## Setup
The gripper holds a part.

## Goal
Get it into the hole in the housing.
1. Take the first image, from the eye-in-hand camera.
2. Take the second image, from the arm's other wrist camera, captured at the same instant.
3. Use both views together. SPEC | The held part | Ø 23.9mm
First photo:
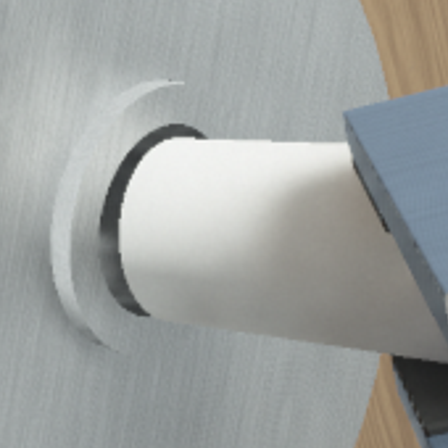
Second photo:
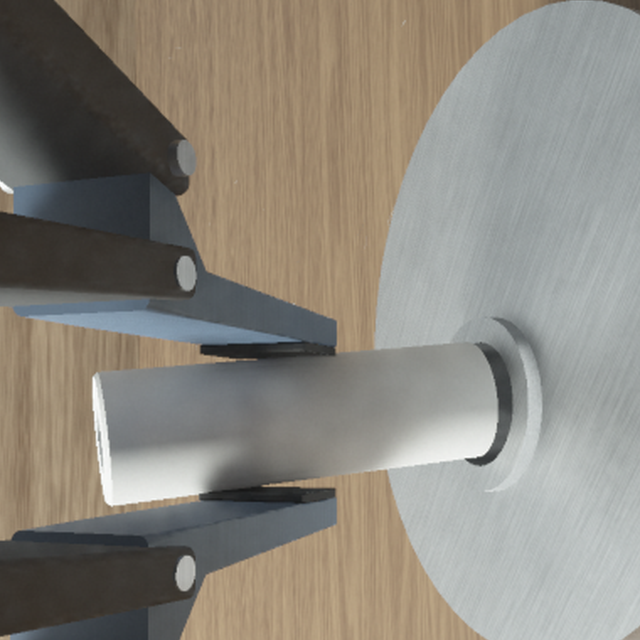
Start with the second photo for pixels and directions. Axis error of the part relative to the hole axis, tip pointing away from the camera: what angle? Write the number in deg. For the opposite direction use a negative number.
-5

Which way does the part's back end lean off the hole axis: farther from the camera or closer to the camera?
Farther

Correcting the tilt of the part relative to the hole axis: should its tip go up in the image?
No

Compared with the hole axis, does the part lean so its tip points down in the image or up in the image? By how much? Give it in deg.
Up, 6°

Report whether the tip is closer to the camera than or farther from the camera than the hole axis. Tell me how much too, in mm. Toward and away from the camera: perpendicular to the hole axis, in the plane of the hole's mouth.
0.0 mm
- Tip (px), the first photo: (177, 229)
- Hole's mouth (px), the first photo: (165, 220)
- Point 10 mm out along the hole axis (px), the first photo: (226, 236)
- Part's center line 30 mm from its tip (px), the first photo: (385, 248)
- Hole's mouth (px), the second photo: (478, 404)
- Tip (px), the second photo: (470, 399)
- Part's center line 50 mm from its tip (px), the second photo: (230, 425)
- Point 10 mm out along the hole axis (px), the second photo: (436, 403)
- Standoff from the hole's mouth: 1.8 mm
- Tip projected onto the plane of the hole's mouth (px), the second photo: (478, 399)
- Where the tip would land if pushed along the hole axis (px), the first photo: (166, 226)
